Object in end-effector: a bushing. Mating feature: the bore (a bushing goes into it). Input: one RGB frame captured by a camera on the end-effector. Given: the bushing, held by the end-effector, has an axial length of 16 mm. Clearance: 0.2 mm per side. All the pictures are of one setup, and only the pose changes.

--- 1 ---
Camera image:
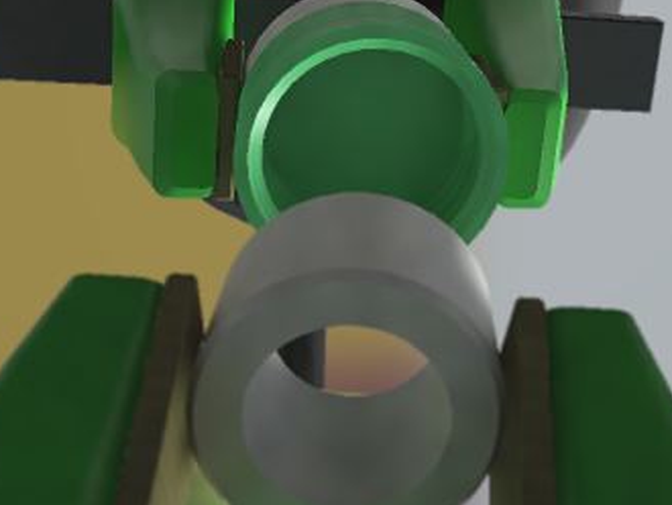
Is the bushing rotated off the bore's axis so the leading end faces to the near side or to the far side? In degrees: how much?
1° to the far side
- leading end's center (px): [355, 319]
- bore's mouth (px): [374, 160]

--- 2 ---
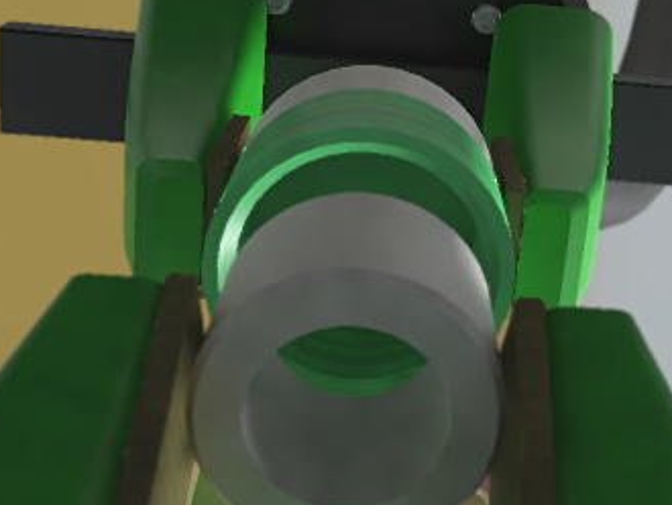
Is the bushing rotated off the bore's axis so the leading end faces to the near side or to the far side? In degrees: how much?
0°
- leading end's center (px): [356, 319]
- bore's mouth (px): [359, 275]

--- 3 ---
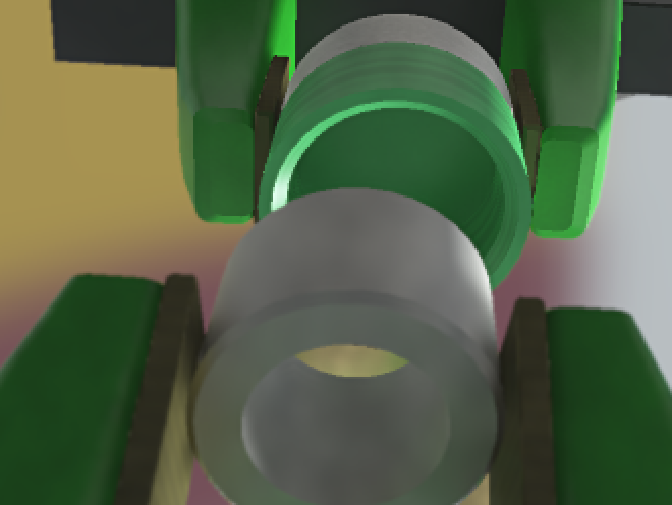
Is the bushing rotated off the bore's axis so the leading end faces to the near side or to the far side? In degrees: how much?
0°
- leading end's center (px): [356, 306]
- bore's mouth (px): [396, 213]

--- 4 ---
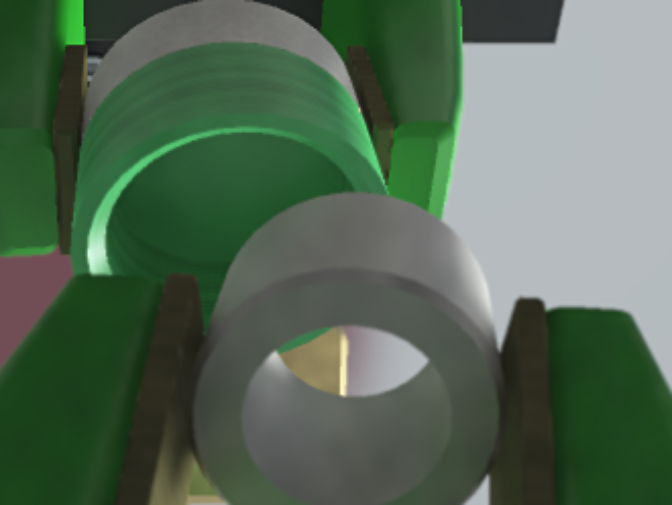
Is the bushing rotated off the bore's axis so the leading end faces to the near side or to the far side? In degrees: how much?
17° to the far side
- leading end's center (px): [355, 319]
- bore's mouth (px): [238, 247]
